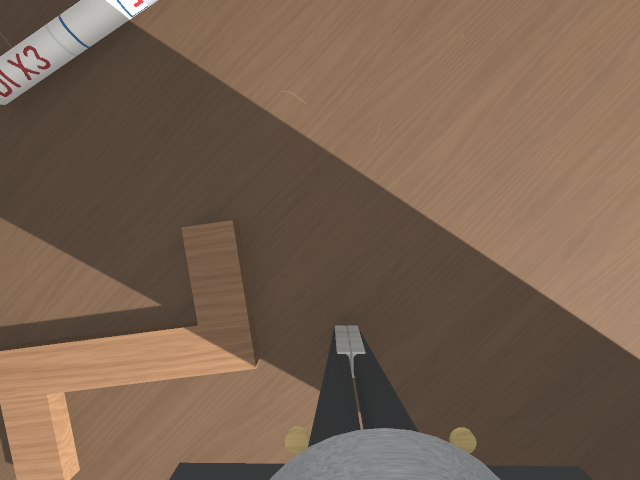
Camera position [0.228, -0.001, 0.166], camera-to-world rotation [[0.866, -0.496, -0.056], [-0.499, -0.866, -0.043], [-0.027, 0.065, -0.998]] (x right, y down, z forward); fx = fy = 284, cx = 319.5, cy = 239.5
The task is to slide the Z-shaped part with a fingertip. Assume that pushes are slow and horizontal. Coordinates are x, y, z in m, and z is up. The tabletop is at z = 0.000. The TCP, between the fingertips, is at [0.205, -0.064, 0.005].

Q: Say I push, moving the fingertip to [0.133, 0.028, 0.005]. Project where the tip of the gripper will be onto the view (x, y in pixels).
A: [159, 259]

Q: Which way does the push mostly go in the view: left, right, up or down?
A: left

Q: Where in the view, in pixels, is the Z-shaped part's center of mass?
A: [127, 356]

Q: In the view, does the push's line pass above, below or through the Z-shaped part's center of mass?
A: Above it

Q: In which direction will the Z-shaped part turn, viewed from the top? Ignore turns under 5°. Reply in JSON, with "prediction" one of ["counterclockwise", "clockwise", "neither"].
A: {"prediction": "counterclockwise"}
